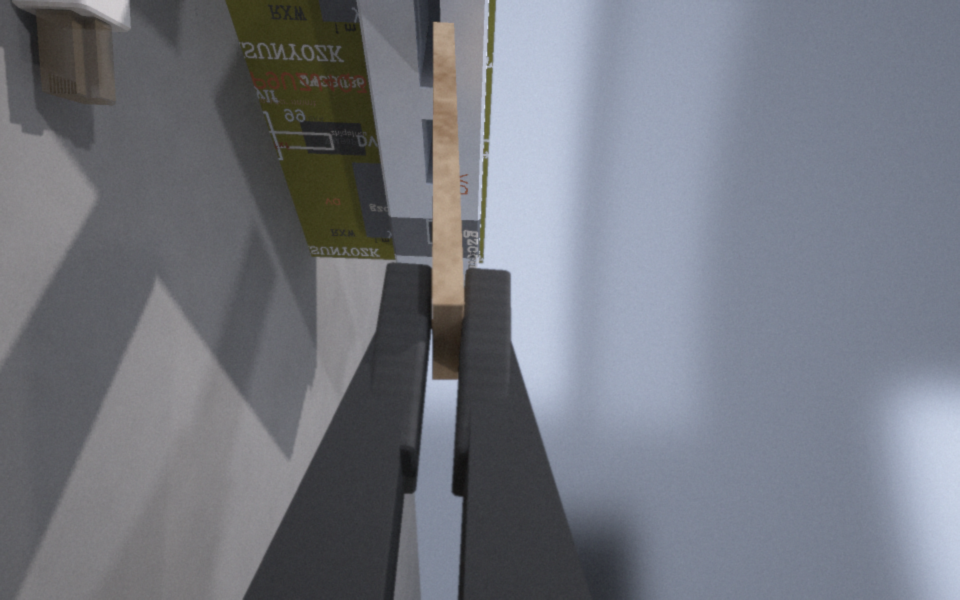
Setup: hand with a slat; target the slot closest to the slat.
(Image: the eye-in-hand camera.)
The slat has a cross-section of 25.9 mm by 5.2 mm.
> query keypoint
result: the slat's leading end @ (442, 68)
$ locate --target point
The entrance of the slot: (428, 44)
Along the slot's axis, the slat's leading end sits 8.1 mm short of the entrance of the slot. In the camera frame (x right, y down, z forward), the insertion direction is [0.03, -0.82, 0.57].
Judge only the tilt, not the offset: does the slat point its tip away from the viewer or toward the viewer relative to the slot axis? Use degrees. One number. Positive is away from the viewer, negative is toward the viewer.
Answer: +2

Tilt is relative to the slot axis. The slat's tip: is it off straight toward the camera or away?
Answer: Away, by 2°.

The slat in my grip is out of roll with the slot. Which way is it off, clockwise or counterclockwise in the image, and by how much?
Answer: Clockwise, by 3°.

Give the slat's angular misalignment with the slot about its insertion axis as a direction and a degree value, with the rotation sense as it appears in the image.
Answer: clockwise 3 deg

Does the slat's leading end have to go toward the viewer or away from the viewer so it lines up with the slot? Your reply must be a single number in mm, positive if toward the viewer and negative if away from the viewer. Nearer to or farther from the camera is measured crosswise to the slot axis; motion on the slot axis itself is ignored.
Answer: +1.2

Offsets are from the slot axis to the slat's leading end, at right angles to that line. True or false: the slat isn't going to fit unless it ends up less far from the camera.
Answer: True

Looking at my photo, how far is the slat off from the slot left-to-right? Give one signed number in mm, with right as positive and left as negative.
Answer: +4.7 mm

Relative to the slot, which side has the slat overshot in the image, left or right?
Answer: Right

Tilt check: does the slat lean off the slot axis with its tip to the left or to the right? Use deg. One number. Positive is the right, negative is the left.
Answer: -4

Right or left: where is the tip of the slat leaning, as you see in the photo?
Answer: left
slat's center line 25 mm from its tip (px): (443, 125)
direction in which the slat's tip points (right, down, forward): [-0.05, -0.81, 0.58]
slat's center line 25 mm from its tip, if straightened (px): (436, 126)
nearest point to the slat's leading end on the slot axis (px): (426, 61)
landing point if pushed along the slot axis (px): (444, 52)
